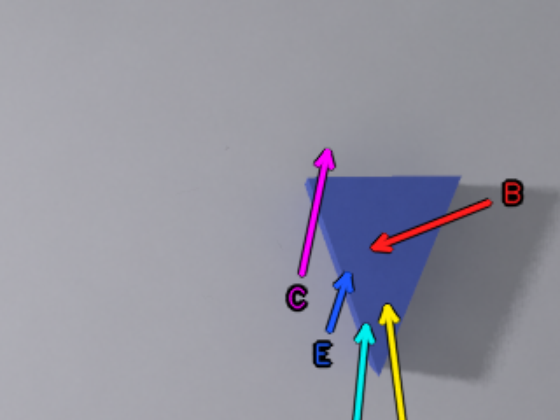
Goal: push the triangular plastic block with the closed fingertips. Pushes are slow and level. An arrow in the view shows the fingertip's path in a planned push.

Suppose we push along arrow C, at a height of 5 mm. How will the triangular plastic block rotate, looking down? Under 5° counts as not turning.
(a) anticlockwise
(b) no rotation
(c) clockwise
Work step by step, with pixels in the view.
The push goes from (301, 273) to (327, 152).
In the view, it goes mostly up.
The center of mass is at (377, 246).
The push's line passes left of the center of mass.
Pushing up, left of the center of mass, turns it clockwise.
Answer: c
